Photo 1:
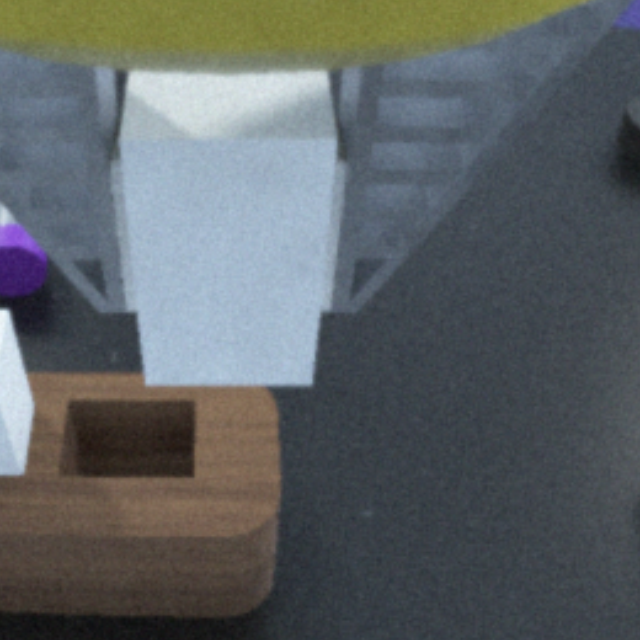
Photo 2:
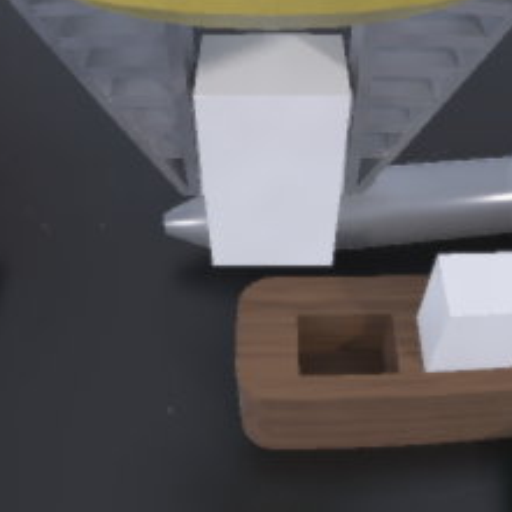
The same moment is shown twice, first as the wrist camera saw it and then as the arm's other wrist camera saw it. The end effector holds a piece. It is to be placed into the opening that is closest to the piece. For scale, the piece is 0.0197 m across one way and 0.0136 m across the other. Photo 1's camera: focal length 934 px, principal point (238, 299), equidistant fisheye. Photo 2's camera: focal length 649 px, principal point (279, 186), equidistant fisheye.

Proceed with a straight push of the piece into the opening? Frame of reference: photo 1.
No. Move the piece 14.7 mm left and 7.2 mm to the far side. Then push it straight in.
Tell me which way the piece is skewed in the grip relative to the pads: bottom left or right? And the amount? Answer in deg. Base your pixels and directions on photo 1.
0°
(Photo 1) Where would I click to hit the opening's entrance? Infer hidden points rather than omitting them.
(128, 437)
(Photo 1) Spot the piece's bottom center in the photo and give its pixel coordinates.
(228, 341)
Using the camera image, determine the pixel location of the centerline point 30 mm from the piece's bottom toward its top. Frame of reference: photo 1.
(228, 148)
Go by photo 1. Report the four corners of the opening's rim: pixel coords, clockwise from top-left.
(67, 399), (196, 400), (194, 477), (58, 476)
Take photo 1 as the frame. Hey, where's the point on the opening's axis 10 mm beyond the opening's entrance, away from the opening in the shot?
(122, 399)
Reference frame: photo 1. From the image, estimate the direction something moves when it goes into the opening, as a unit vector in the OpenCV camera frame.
[-0.01, 0.67, 0.74]
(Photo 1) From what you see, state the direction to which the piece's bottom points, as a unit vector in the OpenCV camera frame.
[-0.01, 0.67, 0.74]
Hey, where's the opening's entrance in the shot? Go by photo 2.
(347, 344)
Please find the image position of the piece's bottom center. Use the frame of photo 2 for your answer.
(272, 233)
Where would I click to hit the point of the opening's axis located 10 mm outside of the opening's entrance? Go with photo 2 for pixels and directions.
(352, 319)
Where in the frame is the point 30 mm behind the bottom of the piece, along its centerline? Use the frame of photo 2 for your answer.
(272, 99)
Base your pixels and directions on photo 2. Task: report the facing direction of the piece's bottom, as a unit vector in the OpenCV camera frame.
[-0.01, 0.67, 0.74]
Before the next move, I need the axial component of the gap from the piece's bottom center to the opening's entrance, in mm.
29.9 mm
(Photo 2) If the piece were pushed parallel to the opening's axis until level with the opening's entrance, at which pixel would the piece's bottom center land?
(272, 321)
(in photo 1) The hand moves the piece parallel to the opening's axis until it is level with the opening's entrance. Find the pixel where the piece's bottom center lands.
(229, 469)
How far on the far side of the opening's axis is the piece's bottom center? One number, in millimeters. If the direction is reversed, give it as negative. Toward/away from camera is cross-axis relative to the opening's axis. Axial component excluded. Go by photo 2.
3.9
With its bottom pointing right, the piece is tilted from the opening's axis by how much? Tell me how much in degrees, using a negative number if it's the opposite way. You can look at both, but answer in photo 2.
0
